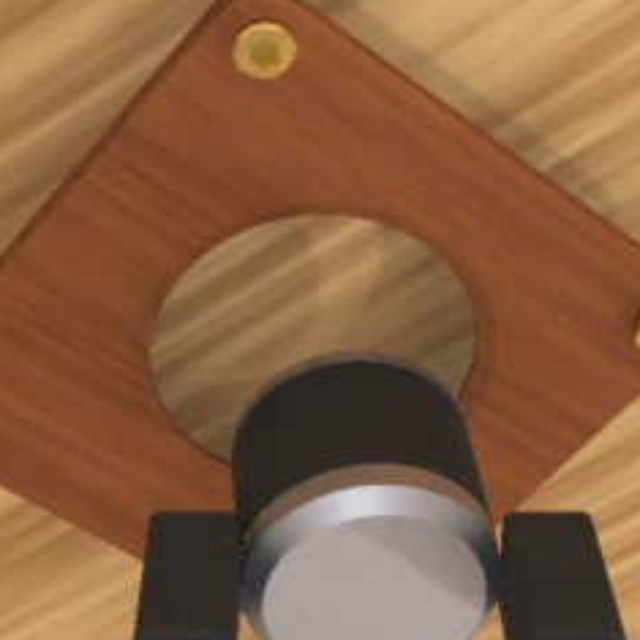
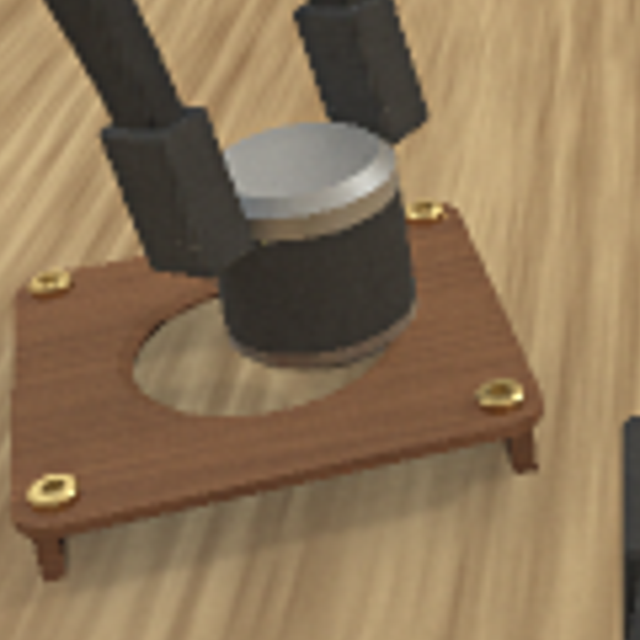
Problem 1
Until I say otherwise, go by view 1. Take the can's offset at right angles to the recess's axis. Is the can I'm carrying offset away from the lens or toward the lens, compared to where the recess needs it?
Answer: It's offset away from the lens.
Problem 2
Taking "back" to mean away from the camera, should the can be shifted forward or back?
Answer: forward
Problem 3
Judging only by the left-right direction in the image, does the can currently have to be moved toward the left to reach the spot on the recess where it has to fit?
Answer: Yes
